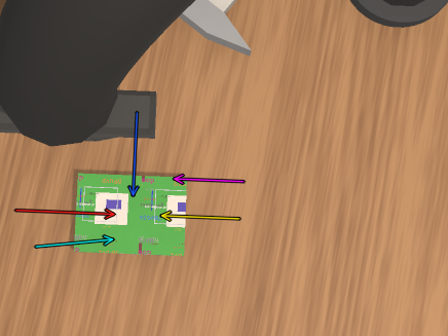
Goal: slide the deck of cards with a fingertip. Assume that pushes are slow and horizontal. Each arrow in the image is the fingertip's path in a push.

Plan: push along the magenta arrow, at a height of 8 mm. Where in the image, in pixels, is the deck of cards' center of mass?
[131, 214]

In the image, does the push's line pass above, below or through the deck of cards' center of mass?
Above it

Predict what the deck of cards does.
It slides, and turns counterclockwise by about 10° (seen from above).
